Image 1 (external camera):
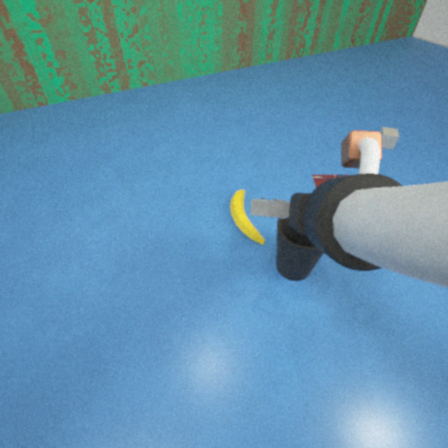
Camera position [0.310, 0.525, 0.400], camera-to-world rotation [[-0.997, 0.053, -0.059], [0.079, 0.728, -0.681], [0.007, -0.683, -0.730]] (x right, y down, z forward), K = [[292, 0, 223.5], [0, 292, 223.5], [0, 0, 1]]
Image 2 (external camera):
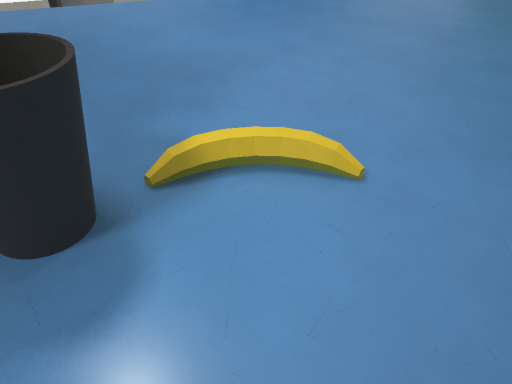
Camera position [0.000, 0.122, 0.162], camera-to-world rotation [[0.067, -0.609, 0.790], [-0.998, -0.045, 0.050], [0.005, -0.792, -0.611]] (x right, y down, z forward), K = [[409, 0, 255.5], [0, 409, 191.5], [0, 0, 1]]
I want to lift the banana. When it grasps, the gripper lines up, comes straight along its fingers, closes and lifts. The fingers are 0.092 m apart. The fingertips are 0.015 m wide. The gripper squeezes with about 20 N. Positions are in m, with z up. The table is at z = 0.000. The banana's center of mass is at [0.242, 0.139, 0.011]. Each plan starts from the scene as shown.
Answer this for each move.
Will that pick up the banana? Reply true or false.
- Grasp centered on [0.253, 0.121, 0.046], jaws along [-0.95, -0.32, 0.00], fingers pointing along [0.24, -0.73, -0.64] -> false
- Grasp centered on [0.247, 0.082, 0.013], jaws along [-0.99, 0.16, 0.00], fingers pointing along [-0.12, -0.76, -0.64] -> true
